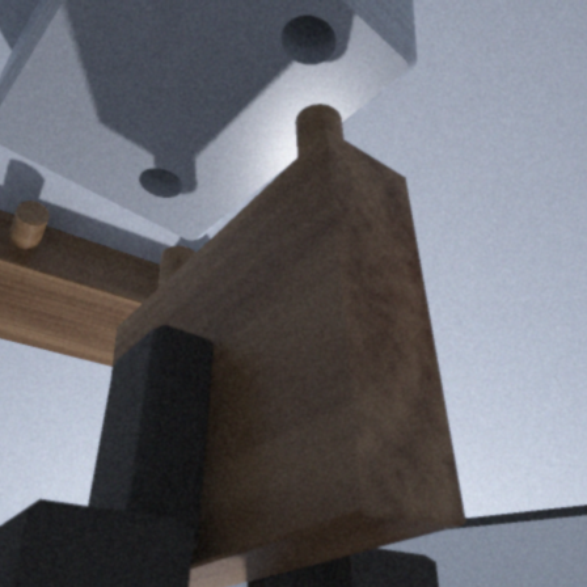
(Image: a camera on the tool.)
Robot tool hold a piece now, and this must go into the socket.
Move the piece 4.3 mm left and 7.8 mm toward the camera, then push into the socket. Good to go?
Not yet. Swing the piece's tail end 5.6° left, pivoting on its leading end. Twist it 2.5° clockwise, as seen from its tail end. Then make that move, and guide it straight in.
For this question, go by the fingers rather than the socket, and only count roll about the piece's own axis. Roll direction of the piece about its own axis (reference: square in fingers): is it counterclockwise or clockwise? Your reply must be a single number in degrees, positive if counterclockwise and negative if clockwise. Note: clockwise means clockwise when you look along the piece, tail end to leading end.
0.0
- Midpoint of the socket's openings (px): (225, 121)
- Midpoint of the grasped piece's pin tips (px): (240, 195)
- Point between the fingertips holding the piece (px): (236, 376)
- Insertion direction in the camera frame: [0.02, -0.86, 0.51]
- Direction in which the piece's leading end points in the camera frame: [-0.08, -0.86, 0.50]
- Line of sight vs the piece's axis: 48.5°
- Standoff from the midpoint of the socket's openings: 8.2 mm
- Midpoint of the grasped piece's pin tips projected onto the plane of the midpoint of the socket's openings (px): (245, 160)
